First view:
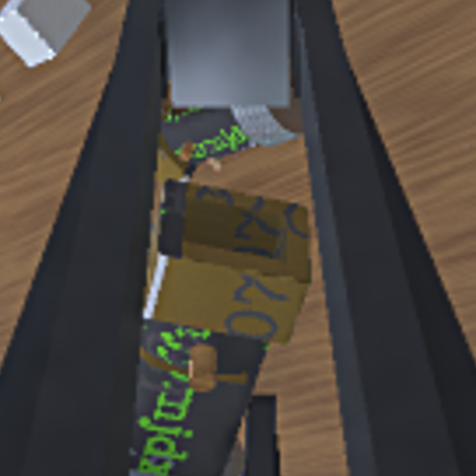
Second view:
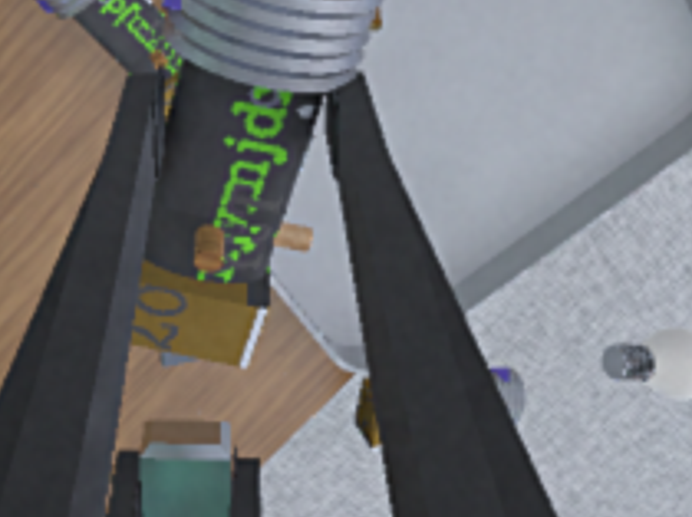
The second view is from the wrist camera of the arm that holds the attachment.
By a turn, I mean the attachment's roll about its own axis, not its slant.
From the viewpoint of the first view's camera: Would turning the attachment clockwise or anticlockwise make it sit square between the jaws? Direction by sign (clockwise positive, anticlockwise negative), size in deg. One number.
1
